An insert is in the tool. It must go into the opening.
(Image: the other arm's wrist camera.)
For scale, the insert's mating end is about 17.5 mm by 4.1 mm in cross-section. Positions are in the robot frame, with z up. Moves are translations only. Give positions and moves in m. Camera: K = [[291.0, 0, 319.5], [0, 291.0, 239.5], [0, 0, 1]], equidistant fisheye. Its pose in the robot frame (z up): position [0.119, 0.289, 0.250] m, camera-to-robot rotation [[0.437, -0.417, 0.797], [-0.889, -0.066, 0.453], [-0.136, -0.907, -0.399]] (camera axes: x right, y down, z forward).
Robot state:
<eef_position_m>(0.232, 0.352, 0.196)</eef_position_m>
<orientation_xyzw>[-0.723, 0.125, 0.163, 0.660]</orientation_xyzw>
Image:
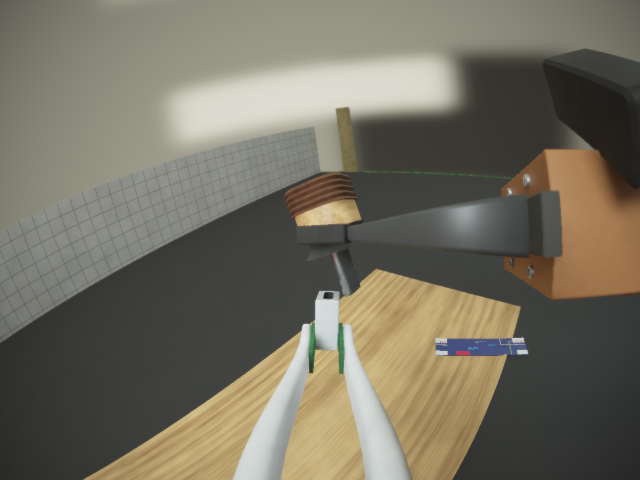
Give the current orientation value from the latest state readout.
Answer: [-0.723, 0.125, 0.163, 0.660]
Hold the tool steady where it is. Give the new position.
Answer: (0.232, 0.352, 0.196)
